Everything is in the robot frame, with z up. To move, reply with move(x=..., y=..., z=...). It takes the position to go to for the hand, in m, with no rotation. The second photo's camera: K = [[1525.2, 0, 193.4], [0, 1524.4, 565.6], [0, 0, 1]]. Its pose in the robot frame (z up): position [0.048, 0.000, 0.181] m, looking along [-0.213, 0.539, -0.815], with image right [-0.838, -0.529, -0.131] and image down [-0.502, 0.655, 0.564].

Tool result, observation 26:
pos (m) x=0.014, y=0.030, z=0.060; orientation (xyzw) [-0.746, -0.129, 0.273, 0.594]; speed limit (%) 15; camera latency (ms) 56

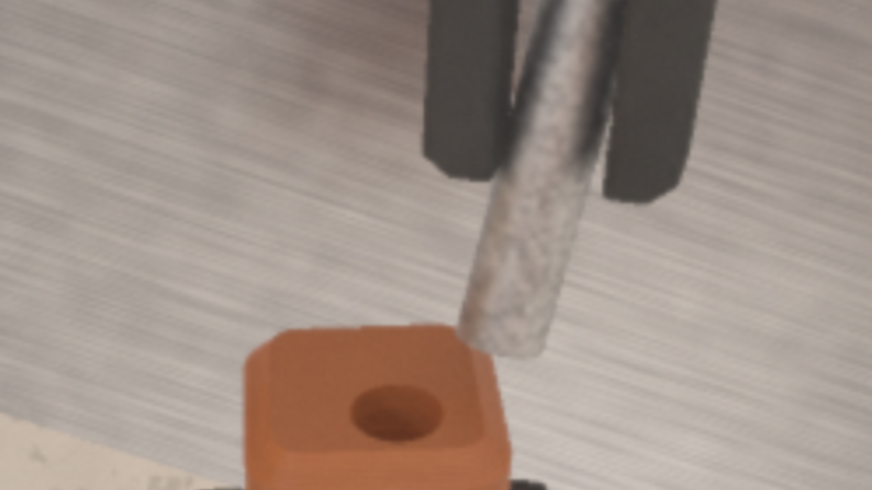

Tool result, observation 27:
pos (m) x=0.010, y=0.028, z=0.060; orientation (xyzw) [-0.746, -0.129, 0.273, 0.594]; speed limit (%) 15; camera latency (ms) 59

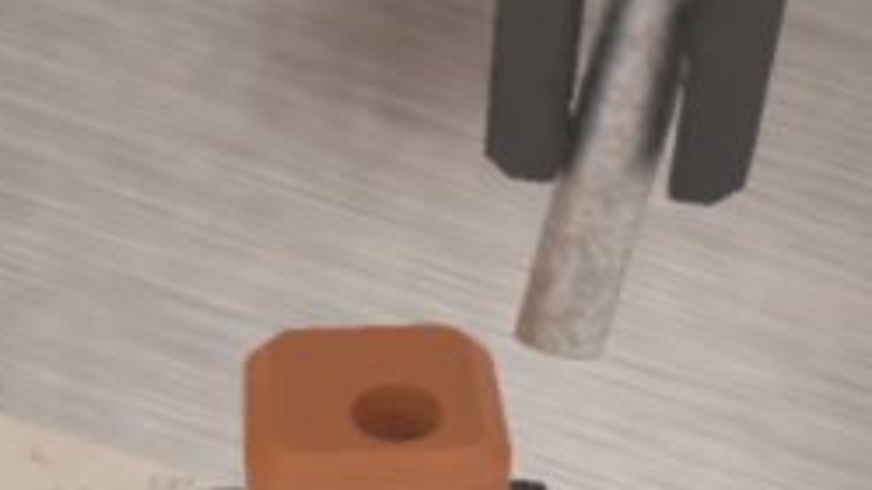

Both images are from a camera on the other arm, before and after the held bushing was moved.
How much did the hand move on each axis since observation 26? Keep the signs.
x=-0.004, y=-0.002, z=0.000
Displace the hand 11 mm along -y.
move(x=0.010, y=0.017, z=0.060)
